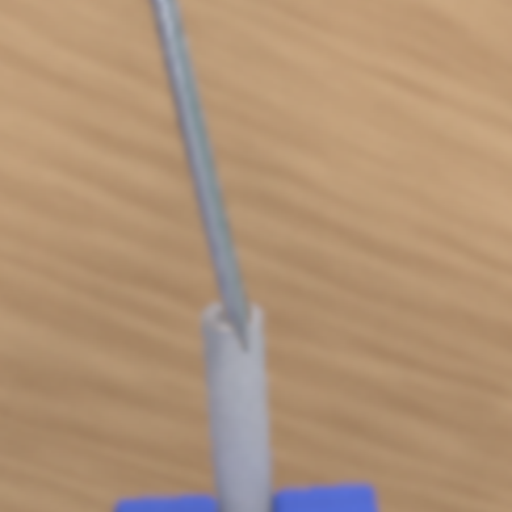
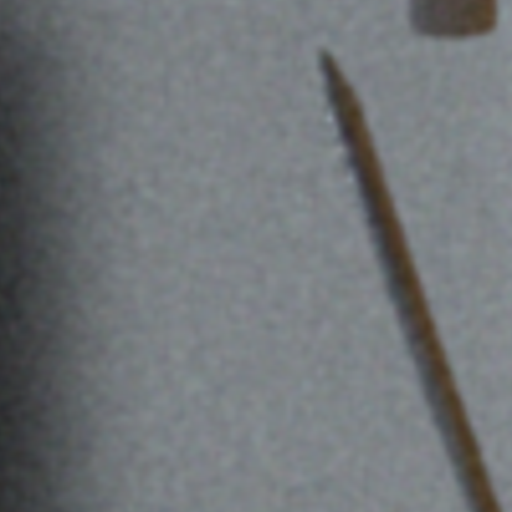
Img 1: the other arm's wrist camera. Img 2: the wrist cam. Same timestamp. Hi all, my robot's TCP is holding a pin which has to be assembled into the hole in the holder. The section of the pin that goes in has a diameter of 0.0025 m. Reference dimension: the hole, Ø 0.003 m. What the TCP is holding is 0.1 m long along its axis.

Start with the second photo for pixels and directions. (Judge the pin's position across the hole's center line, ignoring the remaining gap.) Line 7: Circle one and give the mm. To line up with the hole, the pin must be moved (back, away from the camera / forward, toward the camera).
Forward, toward the camera, 2.1 mm
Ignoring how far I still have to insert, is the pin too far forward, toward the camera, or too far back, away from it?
It's too far back.
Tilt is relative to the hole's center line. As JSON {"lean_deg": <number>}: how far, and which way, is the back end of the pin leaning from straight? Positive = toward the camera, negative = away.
{"lean_deg": 12}
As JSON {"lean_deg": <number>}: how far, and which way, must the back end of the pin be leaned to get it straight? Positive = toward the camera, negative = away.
{"lean_deg": -12}
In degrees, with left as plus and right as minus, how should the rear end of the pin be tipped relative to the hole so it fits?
+17°
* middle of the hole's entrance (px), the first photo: (231,315)
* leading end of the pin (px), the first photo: (247,352)
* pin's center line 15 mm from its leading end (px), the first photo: (207,188)
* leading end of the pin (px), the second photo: (323,48)
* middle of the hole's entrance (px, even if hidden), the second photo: (452,27)
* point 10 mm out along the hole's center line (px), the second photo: (454,169)
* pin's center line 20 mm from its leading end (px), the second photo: (415,322)
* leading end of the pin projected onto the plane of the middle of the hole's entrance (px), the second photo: (322,24)
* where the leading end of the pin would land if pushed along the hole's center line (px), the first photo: (248,368)
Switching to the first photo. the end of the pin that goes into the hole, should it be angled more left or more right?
left
